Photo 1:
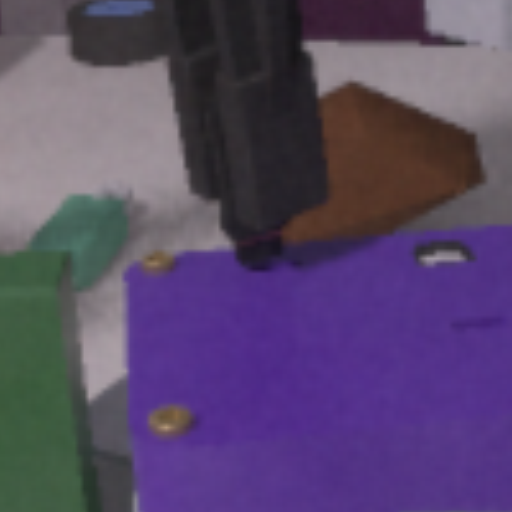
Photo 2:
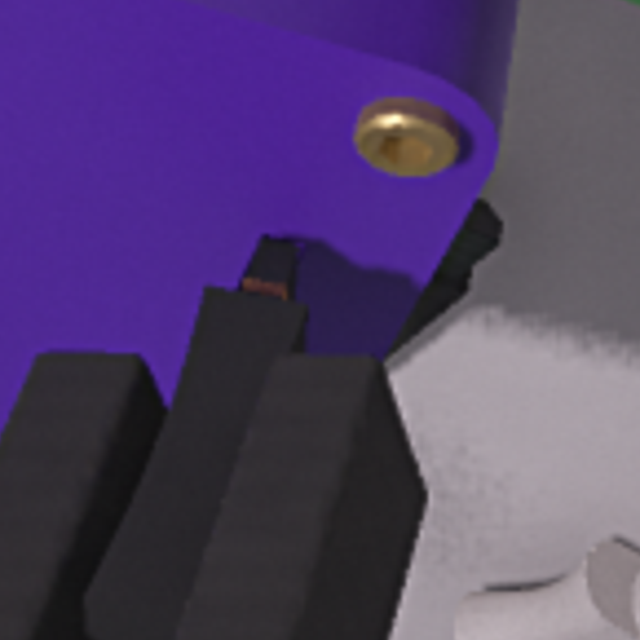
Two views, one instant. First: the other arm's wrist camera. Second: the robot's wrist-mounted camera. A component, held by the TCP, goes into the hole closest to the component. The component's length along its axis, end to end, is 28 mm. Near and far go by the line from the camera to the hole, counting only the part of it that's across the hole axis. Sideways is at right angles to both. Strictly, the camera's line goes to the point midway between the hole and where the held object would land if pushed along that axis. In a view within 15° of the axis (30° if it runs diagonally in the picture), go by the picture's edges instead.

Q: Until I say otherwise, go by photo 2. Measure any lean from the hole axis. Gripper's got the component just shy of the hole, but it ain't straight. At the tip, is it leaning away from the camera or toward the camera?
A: Away

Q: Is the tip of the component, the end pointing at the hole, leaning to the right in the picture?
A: Yes

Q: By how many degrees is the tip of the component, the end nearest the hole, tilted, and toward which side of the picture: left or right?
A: 6° to the right

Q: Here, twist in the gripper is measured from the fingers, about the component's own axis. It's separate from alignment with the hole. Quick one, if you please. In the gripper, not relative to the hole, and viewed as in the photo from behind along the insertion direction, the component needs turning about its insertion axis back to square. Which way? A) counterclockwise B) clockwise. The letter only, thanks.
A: A

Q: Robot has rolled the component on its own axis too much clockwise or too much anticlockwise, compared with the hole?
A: anticlockwise

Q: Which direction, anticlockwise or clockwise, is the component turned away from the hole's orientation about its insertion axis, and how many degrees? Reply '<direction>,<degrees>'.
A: anticlockwise,13

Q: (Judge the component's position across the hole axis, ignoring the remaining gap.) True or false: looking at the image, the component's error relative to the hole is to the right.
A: True

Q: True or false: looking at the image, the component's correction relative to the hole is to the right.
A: False

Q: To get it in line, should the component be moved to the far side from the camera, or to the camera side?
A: To the far side from the camera, 2 mm.

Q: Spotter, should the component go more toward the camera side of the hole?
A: No
